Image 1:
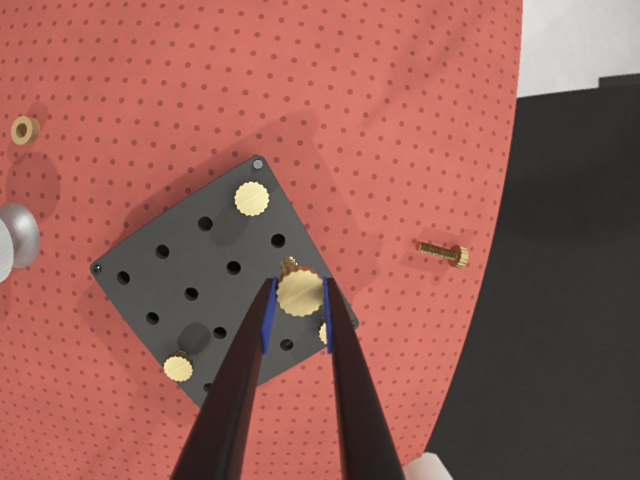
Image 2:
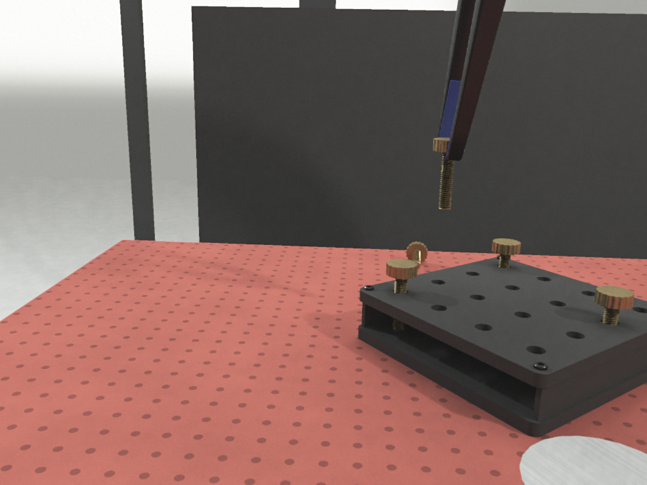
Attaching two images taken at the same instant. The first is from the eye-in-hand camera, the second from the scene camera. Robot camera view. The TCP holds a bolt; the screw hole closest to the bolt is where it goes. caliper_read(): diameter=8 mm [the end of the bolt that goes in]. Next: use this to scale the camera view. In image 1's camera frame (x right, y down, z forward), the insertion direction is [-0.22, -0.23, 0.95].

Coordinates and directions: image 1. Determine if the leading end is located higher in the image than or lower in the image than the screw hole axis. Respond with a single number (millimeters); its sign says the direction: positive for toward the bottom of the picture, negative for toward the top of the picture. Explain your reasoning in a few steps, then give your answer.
Leading end at [287, 263], screw hole at [278, 240]
Gap along the axis ≈ 48.7 mm
Pushed straight in, it lands at [278, 241]
Its miss has a component of 1.0 px toward the bottom of the picture
Scale that way ≈ 1.56 px/mm
Offset = 1.0 / 1.56 = 0.6 mm
Answer: +0.6
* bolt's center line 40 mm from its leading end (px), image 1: [299, 290]
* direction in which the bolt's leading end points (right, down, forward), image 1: [-0.21, -0.23, 0.95]
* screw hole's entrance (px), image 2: [438, 282]
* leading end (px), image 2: [444, 208]
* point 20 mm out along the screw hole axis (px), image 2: [440, 252]
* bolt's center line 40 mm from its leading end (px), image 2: [449, 144]
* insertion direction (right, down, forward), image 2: [-0.02, 0.96, 0.26]
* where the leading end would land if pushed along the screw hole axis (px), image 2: [439, 281]
